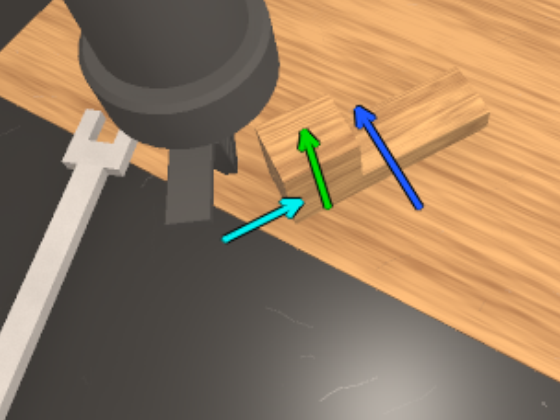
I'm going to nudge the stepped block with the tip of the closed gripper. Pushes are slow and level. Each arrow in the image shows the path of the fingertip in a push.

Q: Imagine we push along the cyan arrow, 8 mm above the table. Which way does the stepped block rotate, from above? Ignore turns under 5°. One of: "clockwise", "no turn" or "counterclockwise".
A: no turn
